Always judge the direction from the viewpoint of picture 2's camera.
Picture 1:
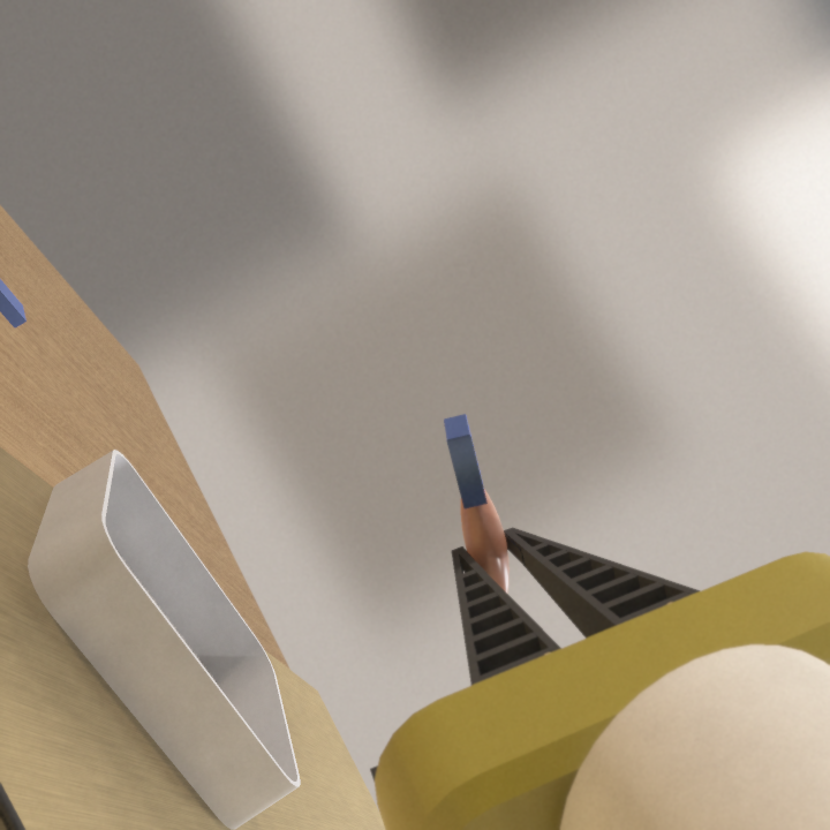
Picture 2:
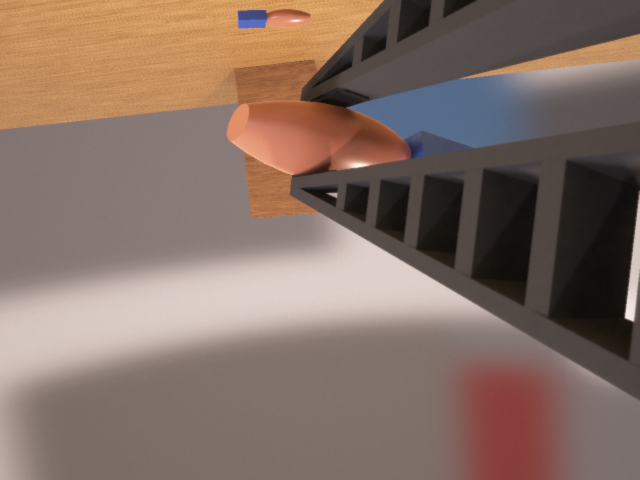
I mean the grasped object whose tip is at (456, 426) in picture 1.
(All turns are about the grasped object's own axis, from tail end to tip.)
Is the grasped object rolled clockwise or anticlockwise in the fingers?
anticlockwise
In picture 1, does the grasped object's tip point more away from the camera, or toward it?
toward
